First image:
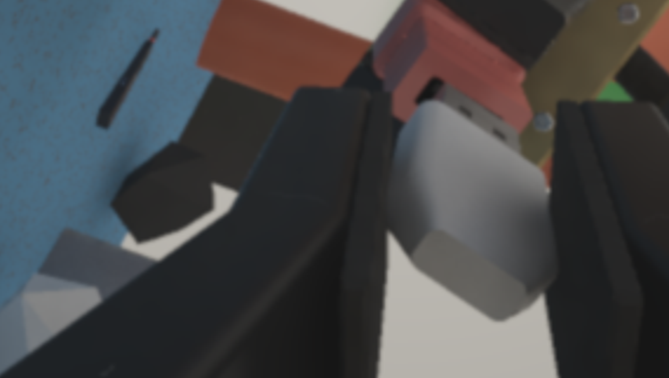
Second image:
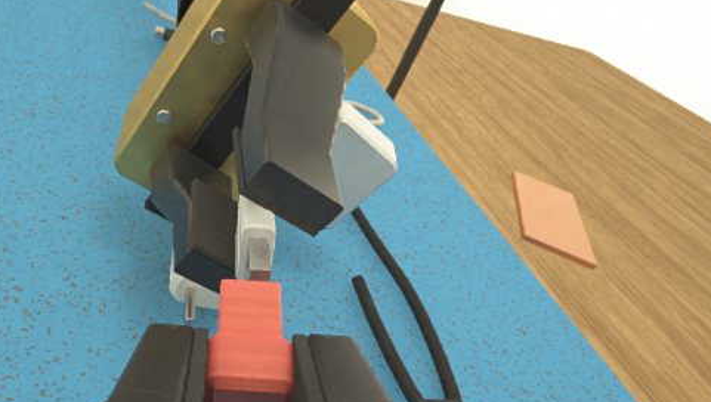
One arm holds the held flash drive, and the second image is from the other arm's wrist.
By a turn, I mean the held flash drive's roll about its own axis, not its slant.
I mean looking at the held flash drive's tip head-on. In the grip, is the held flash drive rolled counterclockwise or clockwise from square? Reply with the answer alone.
counterclockwise

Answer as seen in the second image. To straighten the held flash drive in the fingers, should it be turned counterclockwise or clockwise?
clockwise

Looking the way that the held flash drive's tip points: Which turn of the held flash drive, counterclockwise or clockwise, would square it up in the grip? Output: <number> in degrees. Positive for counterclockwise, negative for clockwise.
32
